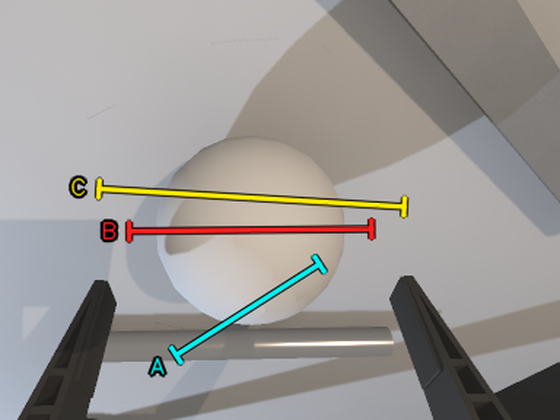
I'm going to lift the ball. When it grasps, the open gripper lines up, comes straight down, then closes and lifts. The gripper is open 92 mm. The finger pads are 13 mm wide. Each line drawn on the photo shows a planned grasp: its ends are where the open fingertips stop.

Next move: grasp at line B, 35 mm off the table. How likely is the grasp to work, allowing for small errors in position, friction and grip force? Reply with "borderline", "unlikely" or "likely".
likely
